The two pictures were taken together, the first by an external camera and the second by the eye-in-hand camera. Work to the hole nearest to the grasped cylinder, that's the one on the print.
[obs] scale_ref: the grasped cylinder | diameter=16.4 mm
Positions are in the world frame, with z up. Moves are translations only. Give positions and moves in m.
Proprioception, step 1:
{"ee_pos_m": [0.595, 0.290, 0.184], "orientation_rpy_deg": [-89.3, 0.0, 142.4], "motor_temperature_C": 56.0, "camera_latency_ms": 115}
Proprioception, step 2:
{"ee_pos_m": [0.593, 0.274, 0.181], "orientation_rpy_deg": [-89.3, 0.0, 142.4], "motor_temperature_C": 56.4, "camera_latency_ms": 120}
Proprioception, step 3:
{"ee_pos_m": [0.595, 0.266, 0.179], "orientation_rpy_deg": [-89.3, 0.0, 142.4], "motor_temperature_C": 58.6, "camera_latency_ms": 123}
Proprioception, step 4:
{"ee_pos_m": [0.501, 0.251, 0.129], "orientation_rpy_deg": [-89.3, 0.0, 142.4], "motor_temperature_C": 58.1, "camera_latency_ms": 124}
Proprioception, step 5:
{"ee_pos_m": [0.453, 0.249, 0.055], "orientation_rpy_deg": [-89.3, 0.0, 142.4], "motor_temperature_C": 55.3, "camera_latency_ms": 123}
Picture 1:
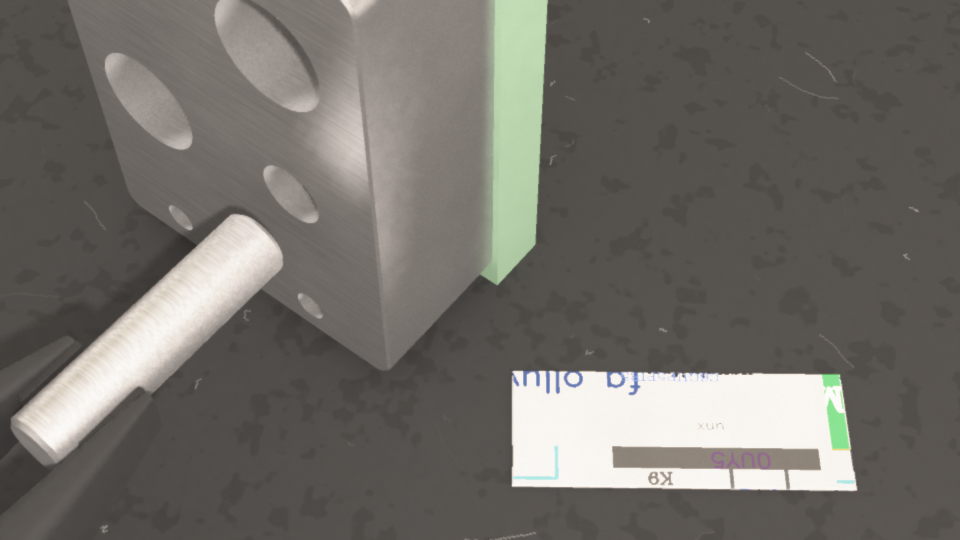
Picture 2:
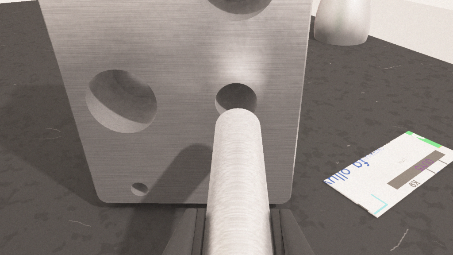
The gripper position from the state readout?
[0.453, 0.249, 0.055]

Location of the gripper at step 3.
[0.595, 0.266, 0.179]
